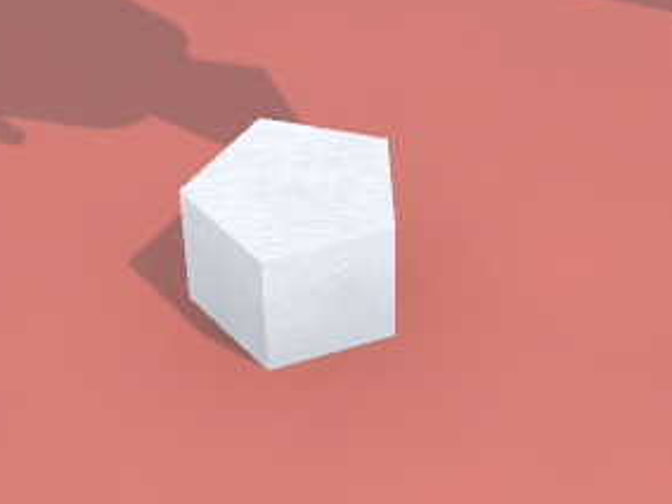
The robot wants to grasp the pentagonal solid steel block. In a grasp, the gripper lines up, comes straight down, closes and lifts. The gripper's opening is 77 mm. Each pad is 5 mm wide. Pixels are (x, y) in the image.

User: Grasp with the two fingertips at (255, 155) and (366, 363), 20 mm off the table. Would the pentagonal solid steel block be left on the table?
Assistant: No
